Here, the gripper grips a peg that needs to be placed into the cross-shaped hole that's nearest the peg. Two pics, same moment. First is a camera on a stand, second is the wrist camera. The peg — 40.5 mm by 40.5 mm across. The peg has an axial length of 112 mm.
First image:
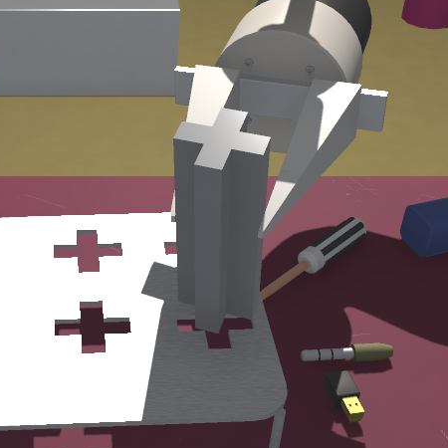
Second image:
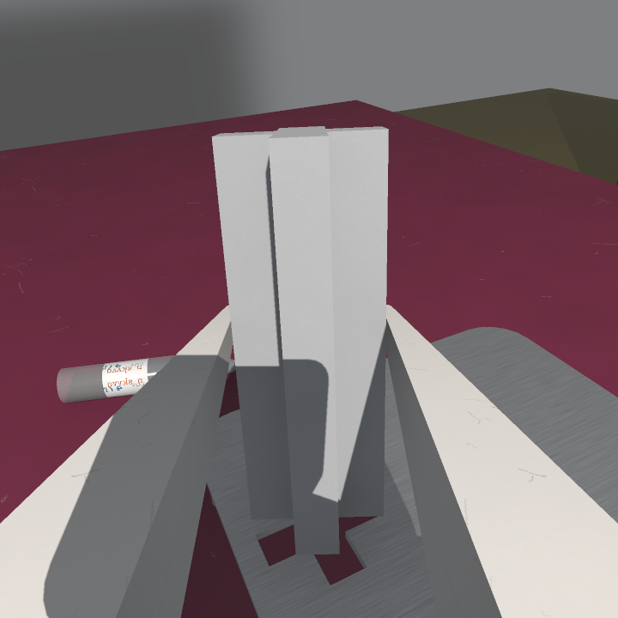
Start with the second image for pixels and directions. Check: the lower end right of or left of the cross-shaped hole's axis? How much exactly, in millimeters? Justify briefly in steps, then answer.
Lower end at (317, 503), cross-shaped hole at (319, 524)
Gap along the axis ≈ 12.8 mm
Pushed straight in, it lands at (319, 529)
Its miss has a component of 0.6 px left
Scale that way ≈ 3.03 px/mm
Offset = 0.6 / 3.03 = 0.2 mm
So: 0.2 mm left

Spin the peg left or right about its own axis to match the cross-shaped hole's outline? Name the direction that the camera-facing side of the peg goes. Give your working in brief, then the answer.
Across its lower end, its midline runs from (253, 505) to (381, 501)
Matched to the cross-shaped hole, that would run from (256, 525) to (372, 483)
So it's rolled about 25° left
So: right

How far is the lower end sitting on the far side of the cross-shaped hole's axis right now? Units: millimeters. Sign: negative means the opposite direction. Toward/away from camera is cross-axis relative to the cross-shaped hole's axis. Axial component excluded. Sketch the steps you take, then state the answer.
The second image: lower end at (317, 503), cross-shaped hole at (319, 524)
The first image: lower end at (218, 302), cross-shaped hole at (215, 322)
Let g be the gap along the axis, d the offset away from the second image's camera, and s the offset to the right in the second image
s ≈ -0.2 mm
In the second image it looks 6.1 mm out along the axis: 0.6 g + 0.8 d = 6.1
In the first image it looks 10.7 mm out along the axis: 0.74 g - 0.66 d + 0.11 s = 10.7
Solving: g = 12.8 mm, d = -1.9 mm
So: -1.9

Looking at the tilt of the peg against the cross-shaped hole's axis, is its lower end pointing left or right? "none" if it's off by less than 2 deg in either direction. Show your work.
Lower end at (317, 503)
50 mm back along its center line: (310, 362)
If it were straight, that would be at (307, 379)
The difference has a component of 4.9 px right
At about 3.64 px/mm, that's 4.9 / 3.64 = 1.3 mm
Its rear end leans asin(1.3 / 50) = 1° that way, so its lower end points left
So: none

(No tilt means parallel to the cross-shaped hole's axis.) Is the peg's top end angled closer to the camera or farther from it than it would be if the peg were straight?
It's angled farther from the camera.

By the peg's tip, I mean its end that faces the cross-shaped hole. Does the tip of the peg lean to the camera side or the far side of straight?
It leans to the camera side, by 10°.

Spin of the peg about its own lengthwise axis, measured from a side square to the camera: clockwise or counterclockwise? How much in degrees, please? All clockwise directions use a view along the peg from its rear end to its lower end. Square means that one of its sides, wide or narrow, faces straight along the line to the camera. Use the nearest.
1 deg clockwise
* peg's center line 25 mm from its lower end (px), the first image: (218, 270)
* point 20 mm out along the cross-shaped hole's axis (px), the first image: (218, 293)
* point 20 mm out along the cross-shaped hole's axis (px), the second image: (316, 483)
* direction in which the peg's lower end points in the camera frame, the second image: [0.04, 0.93, 0.37]
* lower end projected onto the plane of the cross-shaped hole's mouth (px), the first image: (216, 319)

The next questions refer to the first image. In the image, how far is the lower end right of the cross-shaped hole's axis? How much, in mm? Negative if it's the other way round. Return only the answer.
+0.5

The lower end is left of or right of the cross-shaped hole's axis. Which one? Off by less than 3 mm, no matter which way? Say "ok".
ok
